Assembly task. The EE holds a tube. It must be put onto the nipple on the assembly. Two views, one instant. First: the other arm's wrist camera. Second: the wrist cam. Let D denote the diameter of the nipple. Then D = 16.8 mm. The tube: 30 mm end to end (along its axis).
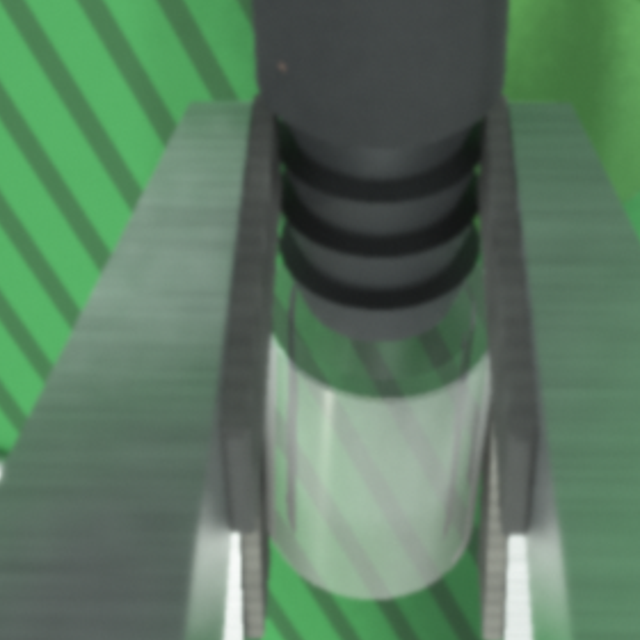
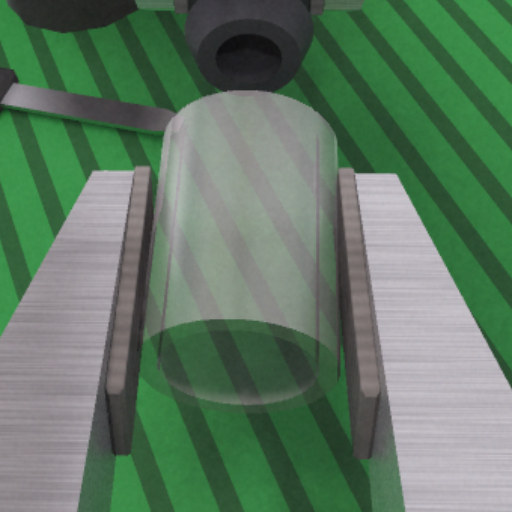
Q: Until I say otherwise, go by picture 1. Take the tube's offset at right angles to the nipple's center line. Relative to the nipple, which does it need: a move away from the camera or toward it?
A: toward
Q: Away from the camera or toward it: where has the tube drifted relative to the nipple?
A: Away from it
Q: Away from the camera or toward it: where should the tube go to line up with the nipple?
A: Toward it
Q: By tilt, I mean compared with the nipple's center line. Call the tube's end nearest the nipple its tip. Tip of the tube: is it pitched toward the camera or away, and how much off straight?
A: Toward, 5°
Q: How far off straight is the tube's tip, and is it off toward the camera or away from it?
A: 5°, toward the camera
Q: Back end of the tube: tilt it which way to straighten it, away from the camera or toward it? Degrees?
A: Toward the camera, 5°
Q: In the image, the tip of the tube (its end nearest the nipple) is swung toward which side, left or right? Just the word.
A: right
